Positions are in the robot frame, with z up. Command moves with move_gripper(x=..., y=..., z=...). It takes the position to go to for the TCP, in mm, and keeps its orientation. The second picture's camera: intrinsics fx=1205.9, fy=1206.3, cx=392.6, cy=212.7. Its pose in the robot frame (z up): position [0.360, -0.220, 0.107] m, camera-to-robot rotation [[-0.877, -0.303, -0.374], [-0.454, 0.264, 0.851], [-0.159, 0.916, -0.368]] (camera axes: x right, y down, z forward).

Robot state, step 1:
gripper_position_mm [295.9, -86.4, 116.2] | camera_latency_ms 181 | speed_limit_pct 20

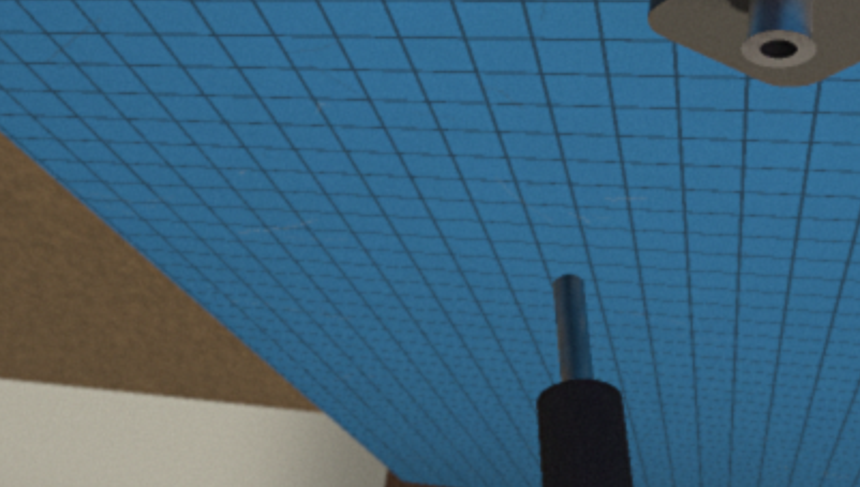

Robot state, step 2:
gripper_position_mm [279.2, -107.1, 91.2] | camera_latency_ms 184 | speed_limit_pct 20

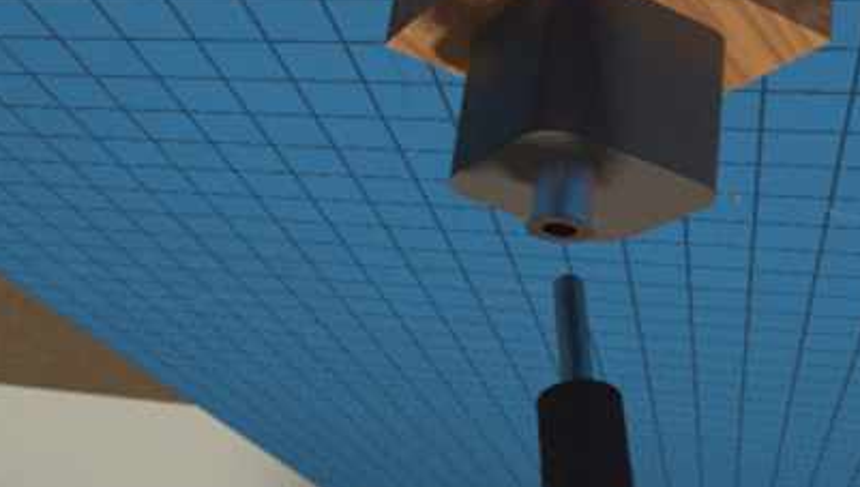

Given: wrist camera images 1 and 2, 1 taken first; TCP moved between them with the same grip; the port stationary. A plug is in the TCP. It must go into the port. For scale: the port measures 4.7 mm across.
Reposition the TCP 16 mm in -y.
move_gripper(x=279.2, y=-123.1, z=91.2)

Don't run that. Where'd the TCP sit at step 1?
[295.9, -86.4, 116.2]

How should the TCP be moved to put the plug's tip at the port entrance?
move_gripper(x=281.3, y=-107.0, z=84.8)

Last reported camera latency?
184 ms
